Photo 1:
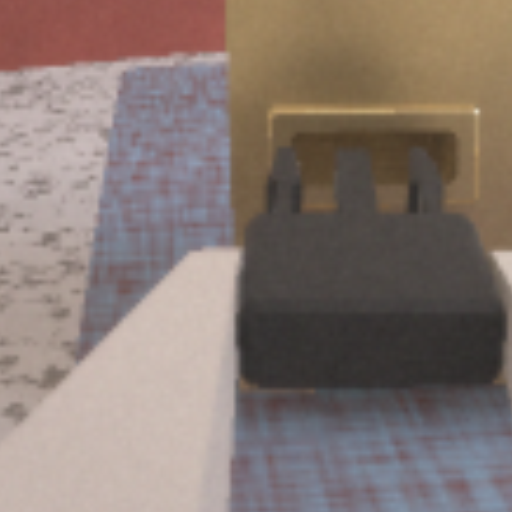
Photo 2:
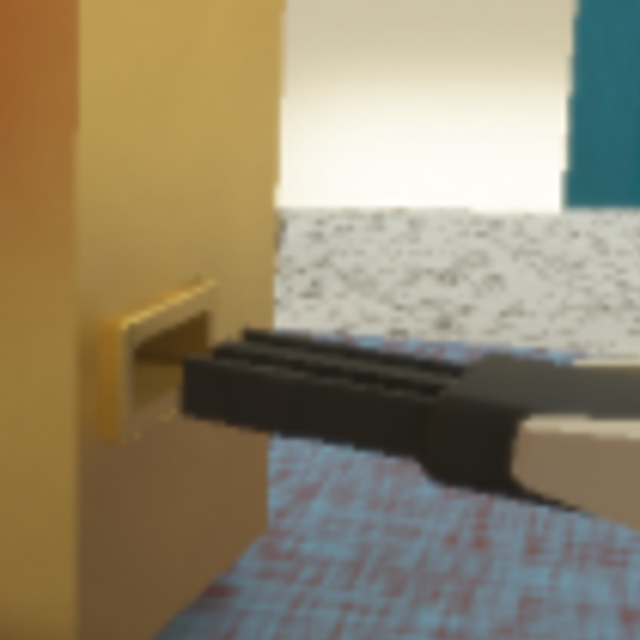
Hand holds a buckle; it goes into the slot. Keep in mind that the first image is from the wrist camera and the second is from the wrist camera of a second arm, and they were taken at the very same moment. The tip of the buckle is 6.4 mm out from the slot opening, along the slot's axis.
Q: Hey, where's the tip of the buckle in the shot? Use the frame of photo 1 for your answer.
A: (351, 170)

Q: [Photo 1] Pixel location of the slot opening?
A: (374, 158)

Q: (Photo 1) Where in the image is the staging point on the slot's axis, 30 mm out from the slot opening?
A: (390, 227)

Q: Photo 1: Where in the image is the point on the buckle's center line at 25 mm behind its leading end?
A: (359, 244)

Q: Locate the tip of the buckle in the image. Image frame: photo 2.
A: (214, 369)

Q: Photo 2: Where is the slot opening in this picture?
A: (173, 357)

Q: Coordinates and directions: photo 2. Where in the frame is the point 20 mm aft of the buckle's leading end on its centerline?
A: (390, 400)

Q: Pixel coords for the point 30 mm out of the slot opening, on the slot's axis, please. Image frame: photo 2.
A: (433, 386)

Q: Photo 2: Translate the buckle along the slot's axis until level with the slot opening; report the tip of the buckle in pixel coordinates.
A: (161, 363)

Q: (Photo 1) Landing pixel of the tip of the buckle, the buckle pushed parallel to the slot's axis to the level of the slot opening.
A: (349, 158)

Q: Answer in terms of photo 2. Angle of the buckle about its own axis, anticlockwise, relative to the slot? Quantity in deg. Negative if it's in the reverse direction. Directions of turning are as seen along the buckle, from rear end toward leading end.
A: -1

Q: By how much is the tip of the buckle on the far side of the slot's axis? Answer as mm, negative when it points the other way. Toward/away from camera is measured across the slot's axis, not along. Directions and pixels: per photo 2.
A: -3.4

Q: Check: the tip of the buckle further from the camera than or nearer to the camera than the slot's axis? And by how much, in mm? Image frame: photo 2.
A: 3.4 mm nearer

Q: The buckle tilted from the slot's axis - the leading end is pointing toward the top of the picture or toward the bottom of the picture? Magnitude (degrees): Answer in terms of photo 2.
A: 3 degrees up

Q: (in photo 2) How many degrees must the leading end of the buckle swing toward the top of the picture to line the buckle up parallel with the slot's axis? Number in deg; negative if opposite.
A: -3

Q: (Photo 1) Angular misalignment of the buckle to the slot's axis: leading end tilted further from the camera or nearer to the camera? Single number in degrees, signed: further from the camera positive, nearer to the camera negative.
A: -3

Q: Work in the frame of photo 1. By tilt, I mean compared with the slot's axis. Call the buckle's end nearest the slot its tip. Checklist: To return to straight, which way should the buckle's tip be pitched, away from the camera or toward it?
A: The tip should be pitched 3° away from the camera.
